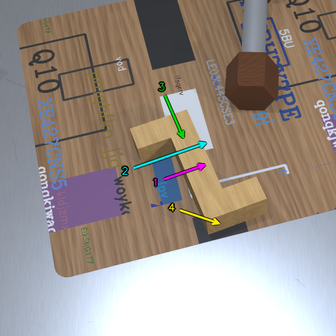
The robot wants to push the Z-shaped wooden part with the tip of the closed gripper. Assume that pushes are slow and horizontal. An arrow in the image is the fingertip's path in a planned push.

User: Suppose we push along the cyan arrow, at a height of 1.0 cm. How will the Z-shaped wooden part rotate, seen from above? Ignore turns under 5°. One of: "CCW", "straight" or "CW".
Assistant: CW
